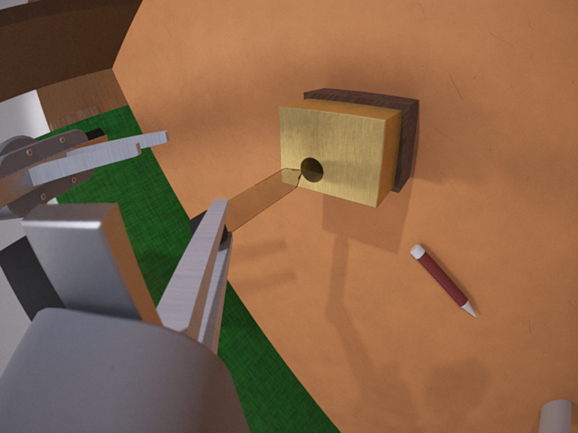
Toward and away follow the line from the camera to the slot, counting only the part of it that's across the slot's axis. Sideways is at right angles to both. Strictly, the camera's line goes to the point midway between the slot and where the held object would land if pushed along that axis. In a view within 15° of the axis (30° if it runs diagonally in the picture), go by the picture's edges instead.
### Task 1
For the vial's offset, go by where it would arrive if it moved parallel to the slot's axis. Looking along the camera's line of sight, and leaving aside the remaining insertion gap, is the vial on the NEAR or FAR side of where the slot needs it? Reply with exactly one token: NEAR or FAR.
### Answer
FAR
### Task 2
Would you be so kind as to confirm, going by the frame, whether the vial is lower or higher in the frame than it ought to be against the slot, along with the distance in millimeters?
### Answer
Higher, 3.3 mm
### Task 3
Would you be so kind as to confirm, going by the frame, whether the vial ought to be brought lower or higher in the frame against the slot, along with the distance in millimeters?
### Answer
Lower, 3.3 mm
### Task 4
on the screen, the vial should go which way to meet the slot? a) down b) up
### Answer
a
